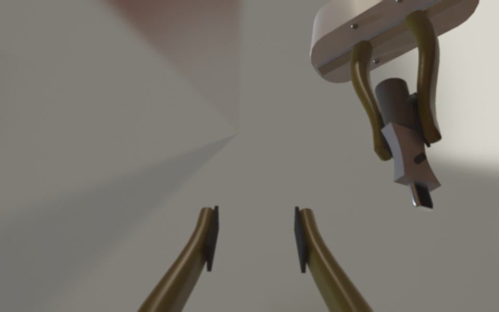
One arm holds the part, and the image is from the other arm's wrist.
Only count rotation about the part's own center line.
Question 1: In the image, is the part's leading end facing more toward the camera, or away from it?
Toward
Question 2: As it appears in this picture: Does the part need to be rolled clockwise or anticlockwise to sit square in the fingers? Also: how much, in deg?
25° clockwise
